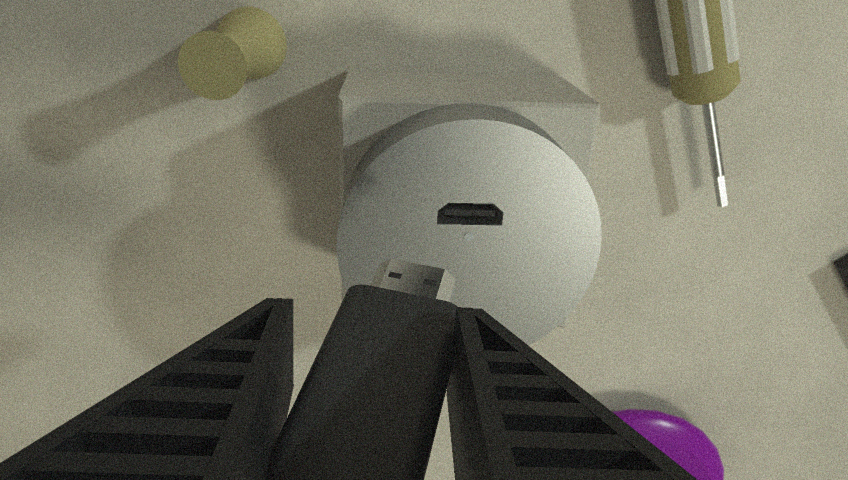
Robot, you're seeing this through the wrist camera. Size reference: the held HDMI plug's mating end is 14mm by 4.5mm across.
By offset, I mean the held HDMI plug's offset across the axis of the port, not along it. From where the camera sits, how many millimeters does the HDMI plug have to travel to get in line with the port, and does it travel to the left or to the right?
12.3 mm, to the right
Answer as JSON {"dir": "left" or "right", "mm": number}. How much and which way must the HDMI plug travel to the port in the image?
{"dir": "right", "mm": 12.3}
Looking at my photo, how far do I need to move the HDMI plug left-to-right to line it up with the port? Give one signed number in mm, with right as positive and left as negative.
+12.3 mm
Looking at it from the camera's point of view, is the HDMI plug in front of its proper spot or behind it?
front
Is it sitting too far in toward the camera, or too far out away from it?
Too far in toward the camera
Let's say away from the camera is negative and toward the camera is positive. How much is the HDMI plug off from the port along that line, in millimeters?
+2.7 mm
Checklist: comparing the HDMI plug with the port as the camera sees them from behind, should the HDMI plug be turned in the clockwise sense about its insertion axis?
No
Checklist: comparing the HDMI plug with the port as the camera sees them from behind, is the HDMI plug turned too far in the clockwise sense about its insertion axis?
Yes
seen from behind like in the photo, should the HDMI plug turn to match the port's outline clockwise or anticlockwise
anticlockwise
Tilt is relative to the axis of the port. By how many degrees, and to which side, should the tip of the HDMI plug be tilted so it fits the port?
18° to the left
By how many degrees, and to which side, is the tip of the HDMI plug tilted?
18° to the right
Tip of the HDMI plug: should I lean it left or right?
Left.
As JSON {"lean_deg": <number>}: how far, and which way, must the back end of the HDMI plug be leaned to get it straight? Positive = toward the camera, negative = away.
{"lean_deg": 12}
